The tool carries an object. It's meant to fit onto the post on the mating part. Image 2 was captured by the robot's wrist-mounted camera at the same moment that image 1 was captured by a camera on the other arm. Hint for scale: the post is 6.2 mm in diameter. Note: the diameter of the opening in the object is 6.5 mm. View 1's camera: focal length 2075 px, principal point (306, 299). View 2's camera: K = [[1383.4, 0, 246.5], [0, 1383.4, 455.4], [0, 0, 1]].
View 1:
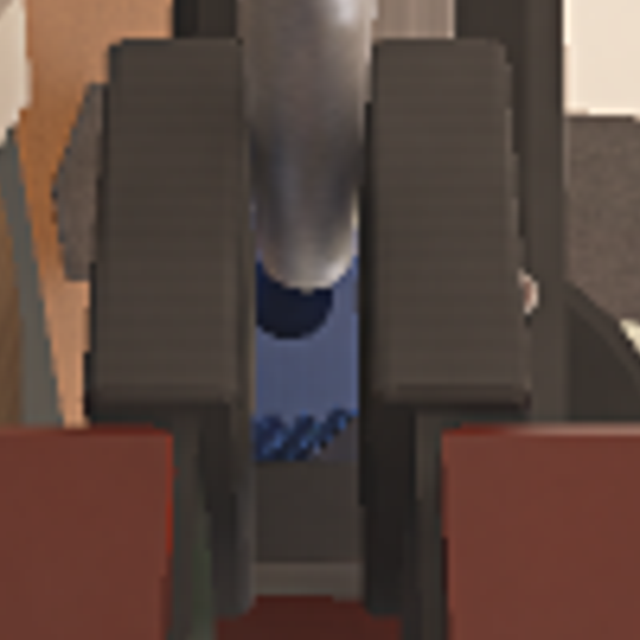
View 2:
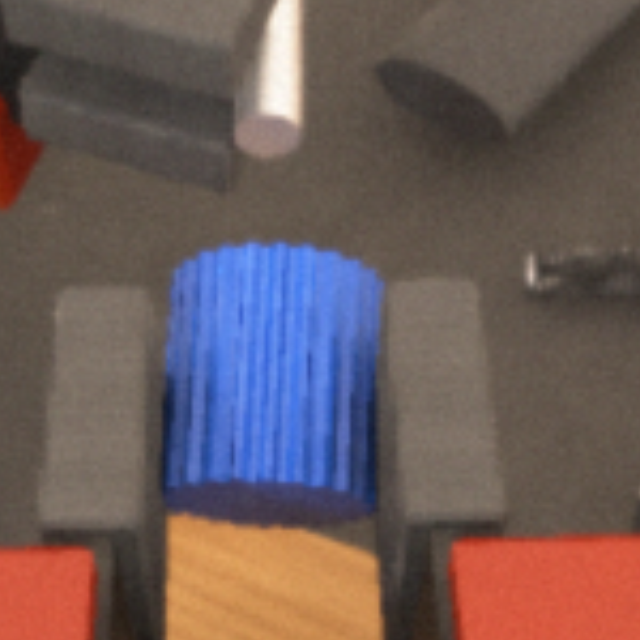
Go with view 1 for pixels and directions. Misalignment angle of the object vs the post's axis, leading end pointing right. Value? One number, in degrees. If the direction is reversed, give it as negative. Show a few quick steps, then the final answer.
Leading end at (287, 295)
10 mm back along its center line: (259, 336)
If it were straight, that would be at (288, 332)
The difference has a component of 29.9 px left
At about 13.27 px/mm, that's 29.9 / 13.27 = 2.3 mm
Its back end leans asin(2.3 / 10) = 13° that way, so its leading end points right
Answer: 13
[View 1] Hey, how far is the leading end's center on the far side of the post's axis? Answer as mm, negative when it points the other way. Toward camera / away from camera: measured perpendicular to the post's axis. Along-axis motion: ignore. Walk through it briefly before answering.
View 1: leading end at (287, 295), post at (306, 242)
View 2: leading end at (278, 286), post at (267, 135)
Let g be the gap along the axis, d the offset away from view 1's camera, and s the offset to the right in view 1
s ≈ -1.3 mm
In view 1 it looks 3.8 mm out along the axis: 0.3 g - 0.95 d - 0.02 s = 3.8
In view 2 it looks 13.1 mm out along the axis: 0.76 g + 0.02 d - 0.65 s = 13.1
Solving: g = 16.1 mm, d = 1.1 mm
Answer: 1.1
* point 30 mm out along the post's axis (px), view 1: (306, 359)
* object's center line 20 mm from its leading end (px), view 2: (266, 504)
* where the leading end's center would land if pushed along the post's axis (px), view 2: (278, 144)
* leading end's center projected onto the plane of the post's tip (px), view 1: (285, 225)
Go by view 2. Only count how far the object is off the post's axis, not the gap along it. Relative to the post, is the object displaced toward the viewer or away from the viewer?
Away from the viewer
